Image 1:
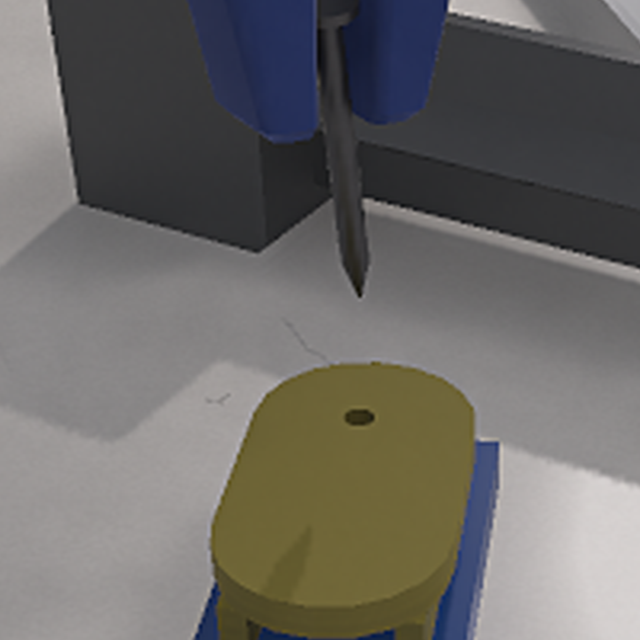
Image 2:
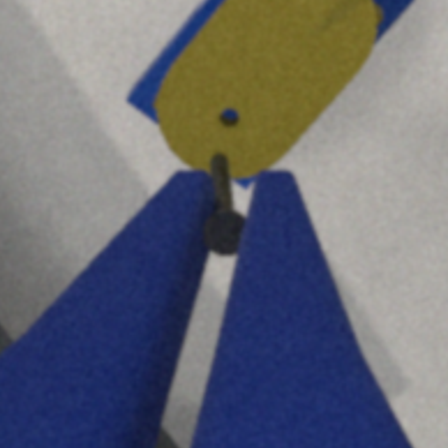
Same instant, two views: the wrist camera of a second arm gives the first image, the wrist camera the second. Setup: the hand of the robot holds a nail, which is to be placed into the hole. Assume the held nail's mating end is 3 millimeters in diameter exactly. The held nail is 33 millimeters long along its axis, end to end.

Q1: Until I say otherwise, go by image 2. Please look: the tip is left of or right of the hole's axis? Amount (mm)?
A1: left, 0.7 mm
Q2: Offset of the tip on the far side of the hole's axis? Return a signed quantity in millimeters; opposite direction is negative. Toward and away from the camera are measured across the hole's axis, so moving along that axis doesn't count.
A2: +0.4
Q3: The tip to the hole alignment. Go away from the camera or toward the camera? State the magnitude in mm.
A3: toward, 0.4 mm
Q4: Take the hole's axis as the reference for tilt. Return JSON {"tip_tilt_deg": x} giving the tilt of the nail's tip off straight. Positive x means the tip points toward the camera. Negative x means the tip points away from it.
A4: {"tip_tilt_deg": -4.4}
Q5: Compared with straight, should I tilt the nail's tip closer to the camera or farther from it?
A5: Closer to the camera.
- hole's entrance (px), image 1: x=359, y=417
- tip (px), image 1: x=359, y=296
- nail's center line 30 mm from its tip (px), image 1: x=326, y=30
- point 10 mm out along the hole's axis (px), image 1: x=356, y=340
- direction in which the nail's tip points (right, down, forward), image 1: [0.02, 0.69, 0.72]
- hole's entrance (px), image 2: x=229, y=118
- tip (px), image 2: x=218, y=153
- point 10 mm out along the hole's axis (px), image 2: x=225, y=140
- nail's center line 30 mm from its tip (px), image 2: x=225, y=226
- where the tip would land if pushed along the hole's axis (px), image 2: x=225, y=119
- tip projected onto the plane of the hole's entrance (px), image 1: x=364, y=414
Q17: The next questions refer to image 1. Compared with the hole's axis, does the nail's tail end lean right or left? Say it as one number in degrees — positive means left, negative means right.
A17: +4.1
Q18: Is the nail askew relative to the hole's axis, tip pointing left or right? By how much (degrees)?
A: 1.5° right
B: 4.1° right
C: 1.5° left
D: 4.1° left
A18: B
